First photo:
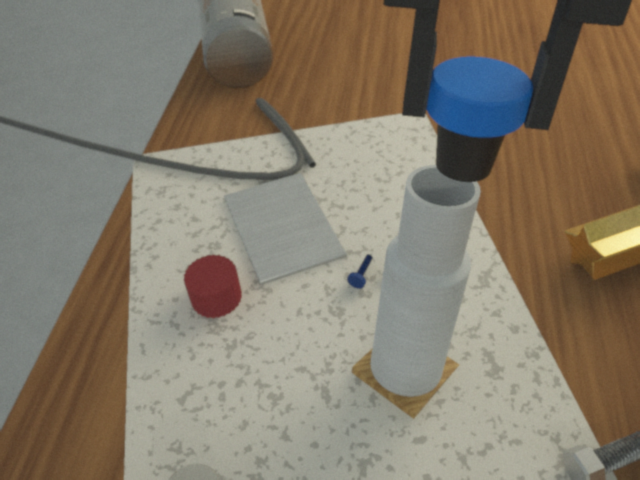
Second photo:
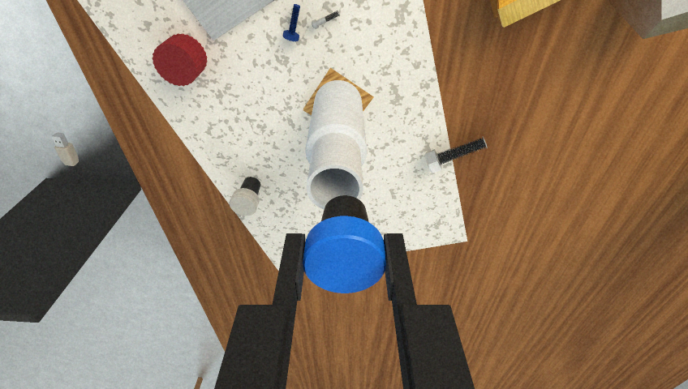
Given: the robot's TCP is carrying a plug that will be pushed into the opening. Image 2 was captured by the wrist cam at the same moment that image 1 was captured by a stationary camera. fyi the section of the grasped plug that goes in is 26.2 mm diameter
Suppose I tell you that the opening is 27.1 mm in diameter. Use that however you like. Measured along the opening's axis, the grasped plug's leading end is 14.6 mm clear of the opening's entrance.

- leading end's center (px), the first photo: (463, 165)
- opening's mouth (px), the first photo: (443, 186)
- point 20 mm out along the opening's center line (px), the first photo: (451, 146)
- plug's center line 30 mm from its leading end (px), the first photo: (477, 99)
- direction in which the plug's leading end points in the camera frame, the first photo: [-0.02, 0.75, 0.67]
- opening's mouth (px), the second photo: (334, 189)
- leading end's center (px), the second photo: (345, 212)
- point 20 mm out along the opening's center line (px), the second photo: (333, 211)
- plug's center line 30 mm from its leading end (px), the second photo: (344, 253)
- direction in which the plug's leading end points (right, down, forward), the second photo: [0.01, -0.58, 0.82]
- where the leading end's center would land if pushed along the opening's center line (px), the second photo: (345, 196)
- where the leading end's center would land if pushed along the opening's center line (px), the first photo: (456, 194)
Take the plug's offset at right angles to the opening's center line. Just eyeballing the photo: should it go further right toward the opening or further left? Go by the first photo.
It should go further left.
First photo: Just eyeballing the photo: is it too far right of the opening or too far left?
It's too far right.
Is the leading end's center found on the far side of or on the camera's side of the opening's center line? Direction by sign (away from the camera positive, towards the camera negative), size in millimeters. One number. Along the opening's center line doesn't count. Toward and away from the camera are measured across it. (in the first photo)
-3.9
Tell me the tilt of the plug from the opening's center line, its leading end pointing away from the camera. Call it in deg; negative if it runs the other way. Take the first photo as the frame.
0
